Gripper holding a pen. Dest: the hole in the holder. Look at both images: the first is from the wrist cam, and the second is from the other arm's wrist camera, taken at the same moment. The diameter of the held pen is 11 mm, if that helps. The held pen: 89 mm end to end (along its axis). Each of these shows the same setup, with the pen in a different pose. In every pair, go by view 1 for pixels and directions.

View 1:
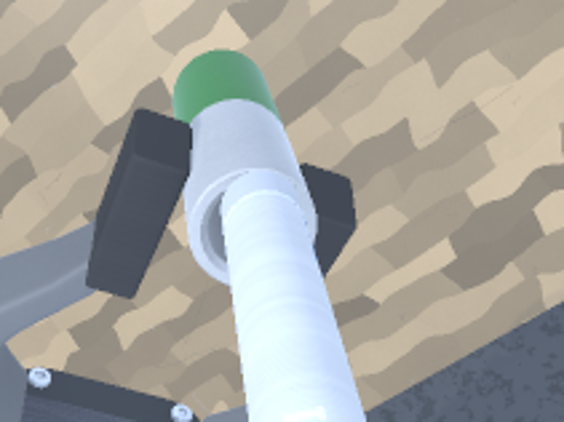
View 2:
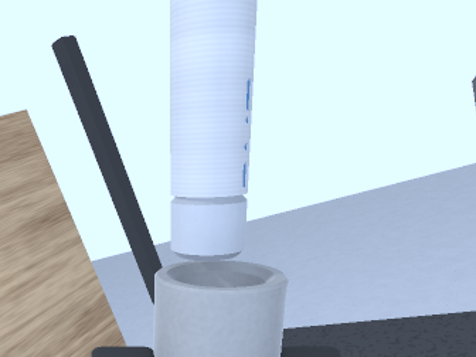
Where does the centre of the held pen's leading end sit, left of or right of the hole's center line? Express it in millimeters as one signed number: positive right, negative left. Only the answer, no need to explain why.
2

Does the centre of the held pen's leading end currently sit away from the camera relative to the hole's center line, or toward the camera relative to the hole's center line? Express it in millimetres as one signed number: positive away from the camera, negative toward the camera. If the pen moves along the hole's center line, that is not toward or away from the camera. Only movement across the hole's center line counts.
-4
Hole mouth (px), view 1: (252, 231)
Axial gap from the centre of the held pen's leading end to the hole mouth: 2 mm

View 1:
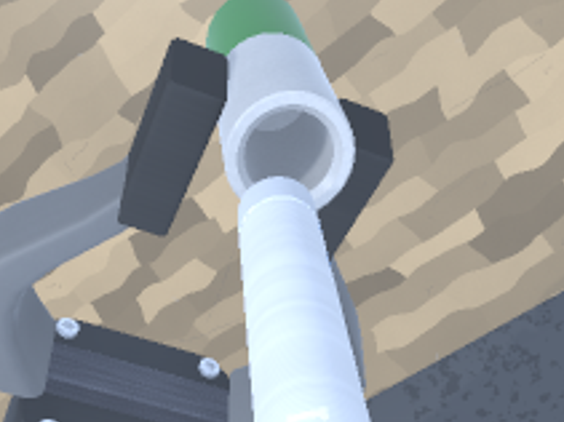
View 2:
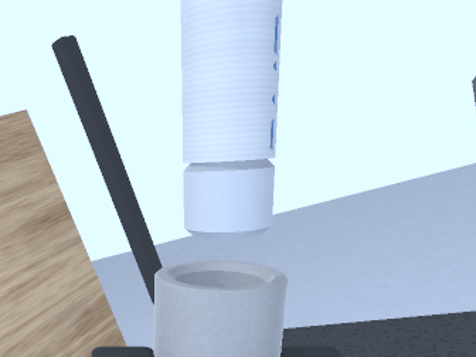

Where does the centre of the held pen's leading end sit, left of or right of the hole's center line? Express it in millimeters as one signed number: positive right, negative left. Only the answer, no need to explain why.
-4

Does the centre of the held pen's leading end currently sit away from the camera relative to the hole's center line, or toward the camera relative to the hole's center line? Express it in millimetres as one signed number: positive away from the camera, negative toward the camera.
4
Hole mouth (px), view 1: (289, 158)
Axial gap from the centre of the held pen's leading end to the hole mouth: 7 mm

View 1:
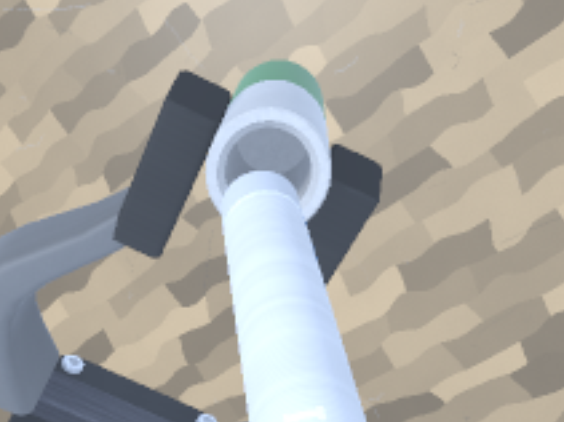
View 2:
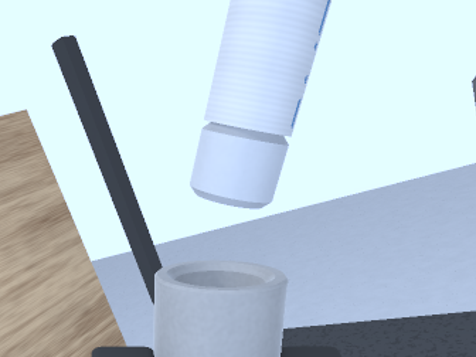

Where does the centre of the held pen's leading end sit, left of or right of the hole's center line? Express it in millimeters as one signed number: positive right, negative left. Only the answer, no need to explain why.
-1

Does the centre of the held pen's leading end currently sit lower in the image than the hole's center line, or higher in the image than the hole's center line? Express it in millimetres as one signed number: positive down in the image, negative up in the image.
2
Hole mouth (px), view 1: (267, 173)
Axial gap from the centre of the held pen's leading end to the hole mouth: 10 mm

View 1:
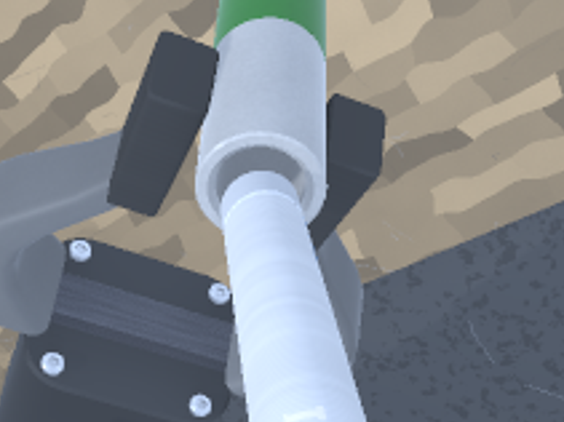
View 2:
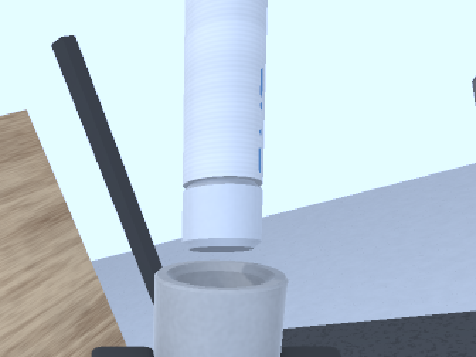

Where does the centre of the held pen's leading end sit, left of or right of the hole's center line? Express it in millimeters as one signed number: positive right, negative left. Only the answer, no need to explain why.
0

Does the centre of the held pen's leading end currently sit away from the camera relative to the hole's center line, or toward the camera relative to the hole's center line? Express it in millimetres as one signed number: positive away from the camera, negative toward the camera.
0
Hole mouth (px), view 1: (260, 190)
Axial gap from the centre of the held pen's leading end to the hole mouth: 3 mm

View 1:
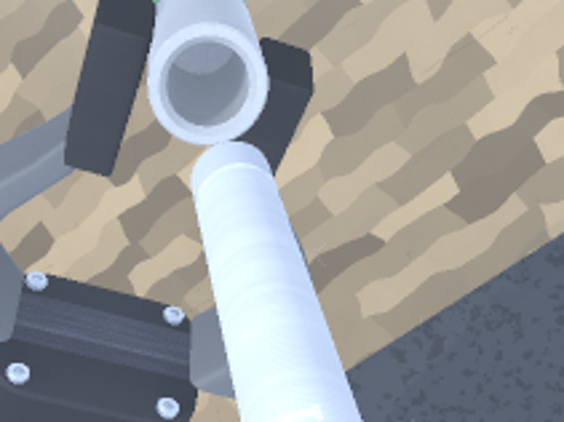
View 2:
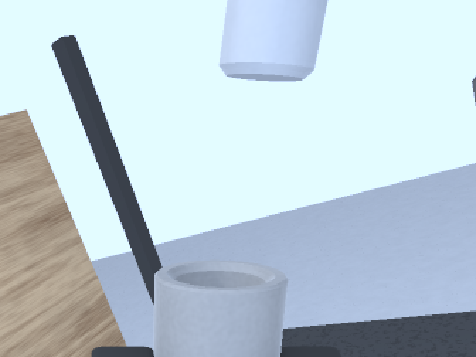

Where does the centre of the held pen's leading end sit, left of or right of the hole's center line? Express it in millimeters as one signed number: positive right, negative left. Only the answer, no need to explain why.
1

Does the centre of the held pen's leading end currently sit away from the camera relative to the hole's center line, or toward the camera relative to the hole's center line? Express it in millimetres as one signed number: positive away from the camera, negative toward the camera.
5
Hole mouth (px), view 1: (208, 87)
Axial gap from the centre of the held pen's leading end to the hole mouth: 25 mm

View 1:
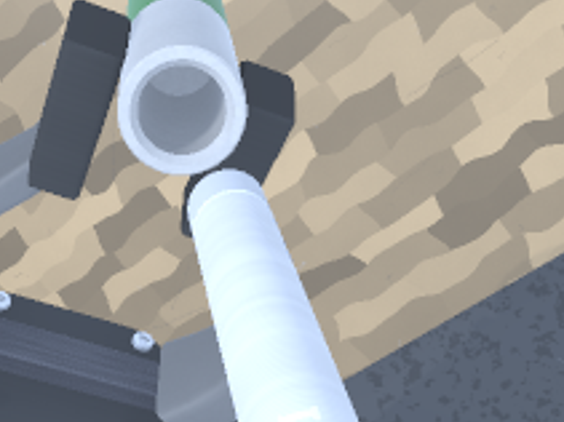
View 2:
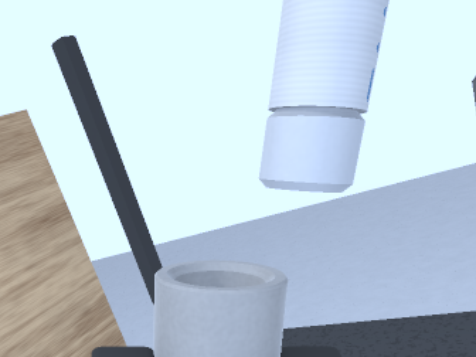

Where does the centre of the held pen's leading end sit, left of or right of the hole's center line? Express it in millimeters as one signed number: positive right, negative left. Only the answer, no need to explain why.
5

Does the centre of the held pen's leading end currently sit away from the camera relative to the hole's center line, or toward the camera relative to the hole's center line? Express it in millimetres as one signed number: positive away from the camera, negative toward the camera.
10
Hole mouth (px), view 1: (182, 113)
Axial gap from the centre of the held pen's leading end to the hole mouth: 12 mm
